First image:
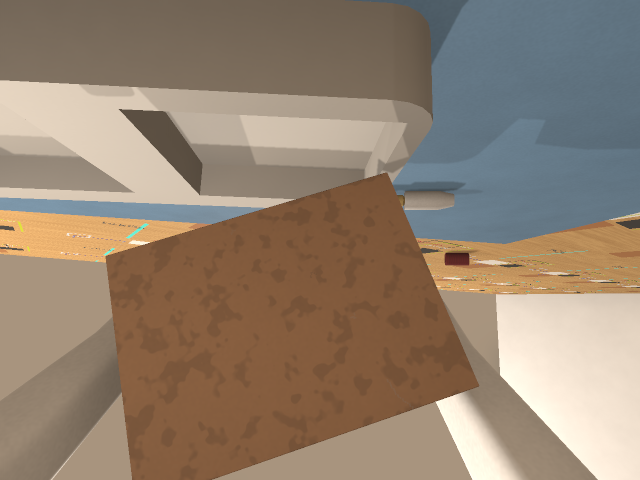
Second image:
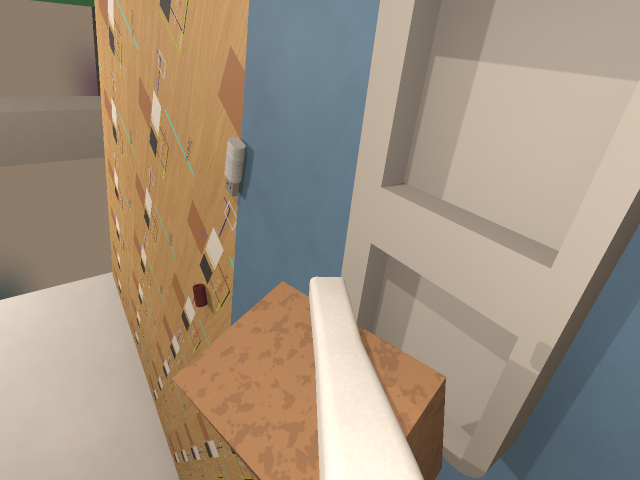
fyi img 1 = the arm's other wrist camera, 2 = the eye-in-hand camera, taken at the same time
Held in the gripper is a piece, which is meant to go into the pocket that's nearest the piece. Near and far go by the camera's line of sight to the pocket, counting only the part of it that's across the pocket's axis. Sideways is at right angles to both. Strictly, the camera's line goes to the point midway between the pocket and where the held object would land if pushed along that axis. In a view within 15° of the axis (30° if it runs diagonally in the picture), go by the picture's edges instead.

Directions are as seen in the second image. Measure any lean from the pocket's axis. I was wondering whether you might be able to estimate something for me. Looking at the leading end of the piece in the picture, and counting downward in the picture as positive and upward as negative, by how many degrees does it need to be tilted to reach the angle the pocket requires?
+18°
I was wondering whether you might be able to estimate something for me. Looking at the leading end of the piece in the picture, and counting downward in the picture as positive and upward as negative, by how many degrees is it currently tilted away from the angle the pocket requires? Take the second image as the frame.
-18°
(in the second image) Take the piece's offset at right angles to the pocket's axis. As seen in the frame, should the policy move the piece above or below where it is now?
Below
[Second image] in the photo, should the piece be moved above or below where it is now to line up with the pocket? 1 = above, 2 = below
2
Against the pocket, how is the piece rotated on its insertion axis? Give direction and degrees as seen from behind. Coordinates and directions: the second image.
Anticlockwise 3°
